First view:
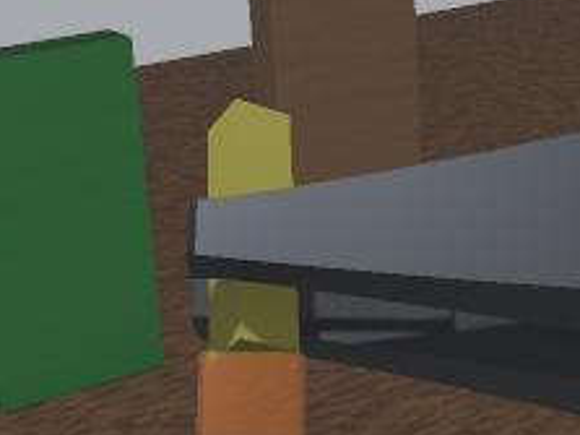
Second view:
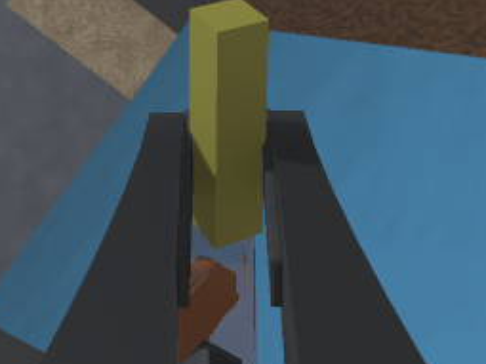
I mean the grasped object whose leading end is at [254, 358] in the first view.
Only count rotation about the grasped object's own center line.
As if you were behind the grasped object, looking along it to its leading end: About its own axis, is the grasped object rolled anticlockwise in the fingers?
Yes
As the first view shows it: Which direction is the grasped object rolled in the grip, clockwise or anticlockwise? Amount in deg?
Clockwise, 29°
